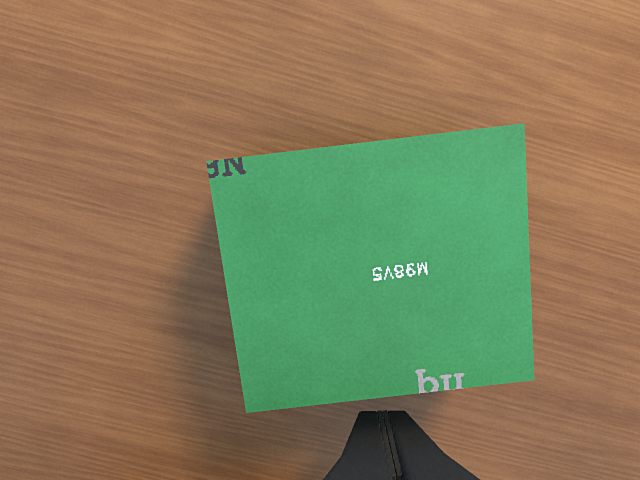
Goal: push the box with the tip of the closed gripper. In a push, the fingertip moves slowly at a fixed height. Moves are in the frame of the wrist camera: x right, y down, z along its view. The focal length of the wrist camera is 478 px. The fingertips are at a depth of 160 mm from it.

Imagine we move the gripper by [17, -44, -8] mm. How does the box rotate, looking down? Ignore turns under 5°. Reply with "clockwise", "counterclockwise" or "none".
counterclockwise
